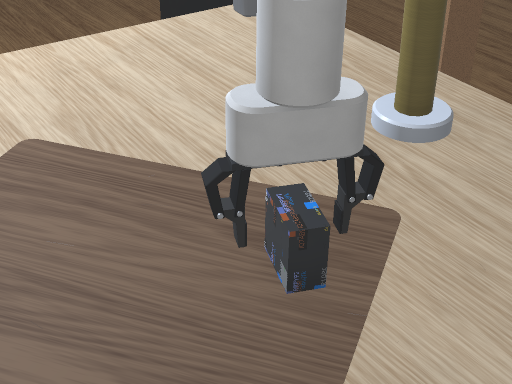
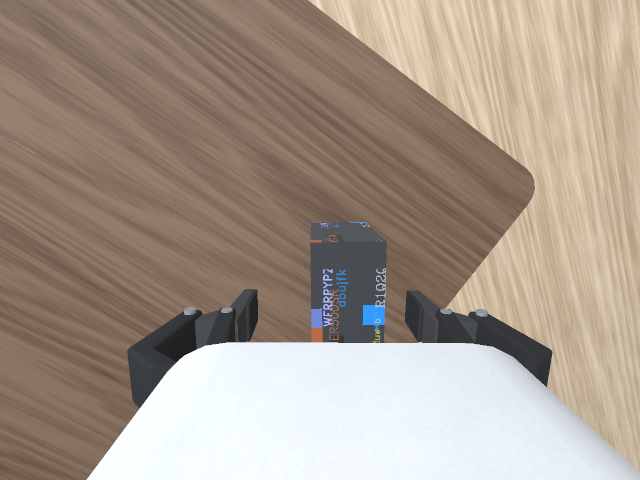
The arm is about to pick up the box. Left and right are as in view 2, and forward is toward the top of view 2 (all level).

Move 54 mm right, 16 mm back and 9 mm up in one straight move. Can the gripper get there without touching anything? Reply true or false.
false
